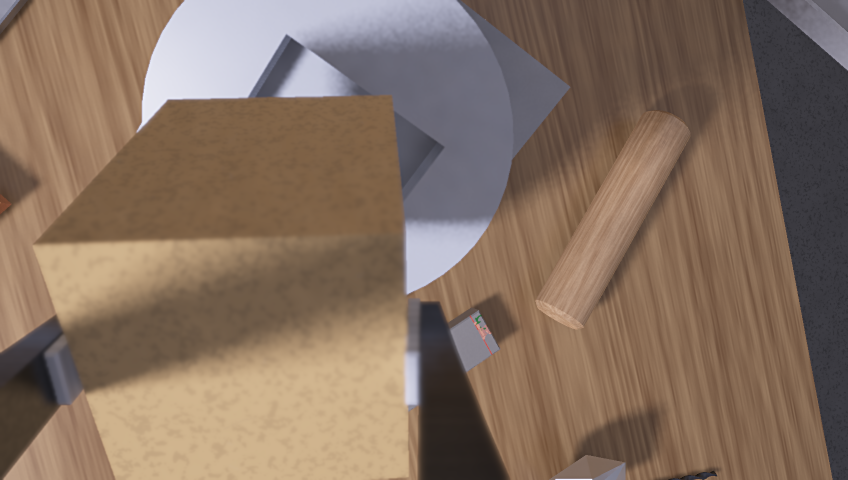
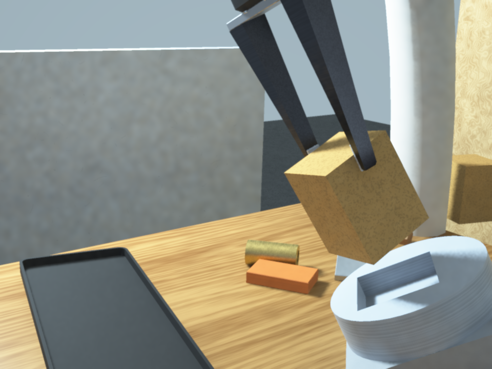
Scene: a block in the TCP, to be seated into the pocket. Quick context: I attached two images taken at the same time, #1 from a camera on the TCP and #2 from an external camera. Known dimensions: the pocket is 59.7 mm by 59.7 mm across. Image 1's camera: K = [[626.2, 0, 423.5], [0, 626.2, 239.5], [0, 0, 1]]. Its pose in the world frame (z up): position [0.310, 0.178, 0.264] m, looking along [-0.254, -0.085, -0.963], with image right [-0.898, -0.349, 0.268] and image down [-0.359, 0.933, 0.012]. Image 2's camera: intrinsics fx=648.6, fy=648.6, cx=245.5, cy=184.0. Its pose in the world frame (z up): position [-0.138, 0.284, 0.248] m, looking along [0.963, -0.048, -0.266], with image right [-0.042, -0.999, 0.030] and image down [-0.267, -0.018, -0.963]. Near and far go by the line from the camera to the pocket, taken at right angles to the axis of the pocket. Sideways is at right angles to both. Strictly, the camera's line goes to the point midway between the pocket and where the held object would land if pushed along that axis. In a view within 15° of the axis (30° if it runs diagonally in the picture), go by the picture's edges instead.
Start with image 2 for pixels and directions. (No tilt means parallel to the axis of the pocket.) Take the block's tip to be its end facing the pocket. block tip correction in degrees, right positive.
-4
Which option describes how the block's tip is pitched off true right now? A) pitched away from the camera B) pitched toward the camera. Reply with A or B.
A
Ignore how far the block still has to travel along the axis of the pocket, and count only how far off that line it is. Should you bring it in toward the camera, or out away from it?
In toward the camera
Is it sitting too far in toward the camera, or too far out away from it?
Too far out away from it
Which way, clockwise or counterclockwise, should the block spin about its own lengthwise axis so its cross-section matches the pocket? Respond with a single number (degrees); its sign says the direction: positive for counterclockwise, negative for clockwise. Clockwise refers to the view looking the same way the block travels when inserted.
-36
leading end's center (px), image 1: (292, 196)
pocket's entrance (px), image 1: (317, 167)
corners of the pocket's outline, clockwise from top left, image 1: (286, 33), (445, 147), (344, 280), (193, 186)
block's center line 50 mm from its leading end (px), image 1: (266, 303)
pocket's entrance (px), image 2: (395, 279)
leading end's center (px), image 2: (377, 236)
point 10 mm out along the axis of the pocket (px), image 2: (389, 268)
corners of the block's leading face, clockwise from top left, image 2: (328, 253), (380, 210), (429, 217), (373, 265)
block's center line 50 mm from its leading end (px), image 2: (347, 178)
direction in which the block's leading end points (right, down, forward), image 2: [0.48, 0.83, 0.28]
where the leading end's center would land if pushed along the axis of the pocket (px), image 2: (396, 278)
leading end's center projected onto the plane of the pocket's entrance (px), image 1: (313, 160)
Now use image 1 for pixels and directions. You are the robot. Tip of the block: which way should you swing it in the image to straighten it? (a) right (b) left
a
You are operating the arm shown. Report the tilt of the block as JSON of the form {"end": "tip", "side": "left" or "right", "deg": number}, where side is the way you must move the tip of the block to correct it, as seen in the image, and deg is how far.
{"end": "tip", "side": "right", "deg": 7}
